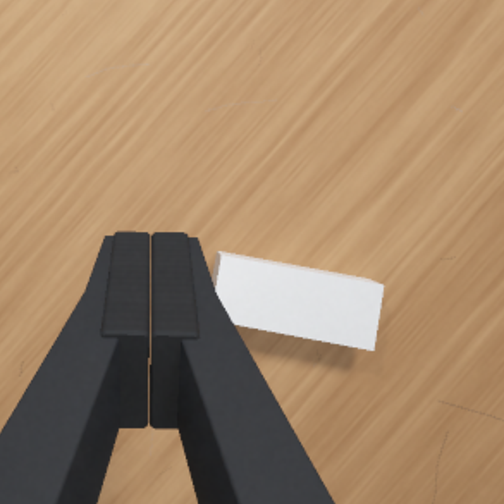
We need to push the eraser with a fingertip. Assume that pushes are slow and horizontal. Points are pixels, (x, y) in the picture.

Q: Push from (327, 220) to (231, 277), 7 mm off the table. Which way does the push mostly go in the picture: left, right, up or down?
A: left

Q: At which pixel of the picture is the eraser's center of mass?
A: (291, 298)

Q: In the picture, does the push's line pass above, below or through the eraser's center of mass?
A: Above it

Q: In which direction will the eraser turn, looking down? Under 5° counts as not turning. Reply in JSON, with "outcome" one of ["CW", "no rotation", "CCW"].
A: {"outcome": "CCW"}
